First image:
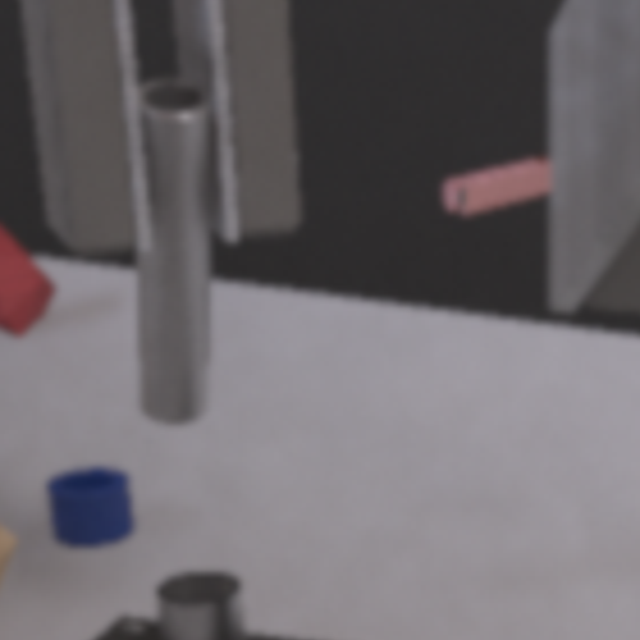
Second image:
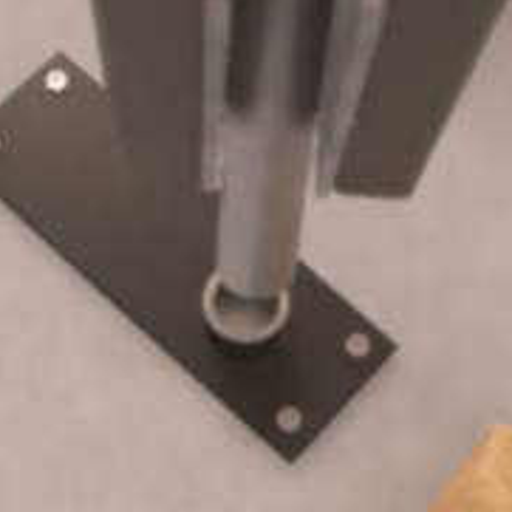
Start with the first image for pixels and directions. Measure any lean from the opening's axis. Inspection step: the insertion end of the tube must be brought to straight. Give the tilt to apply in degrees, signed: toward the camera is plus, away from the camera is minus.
19°
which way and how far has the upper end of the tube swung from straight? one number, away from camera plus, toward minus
-19°
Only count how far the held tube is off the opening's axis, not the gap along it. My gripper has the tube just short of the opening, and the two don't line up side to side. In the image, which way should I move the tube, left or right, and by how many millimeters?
Right, 1.4 mm
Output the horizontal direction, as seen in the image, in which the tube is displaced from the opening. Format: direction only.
left
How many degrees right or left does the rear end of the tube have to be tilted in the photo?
4° left.
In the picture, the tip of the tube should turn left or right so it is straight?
right
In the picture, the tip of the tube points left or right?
left
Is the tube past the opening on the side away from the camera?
Yes
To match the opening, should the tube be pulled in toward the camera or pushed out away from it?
Pulled in
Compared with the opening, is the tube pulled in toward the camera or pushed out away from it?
Pushed out
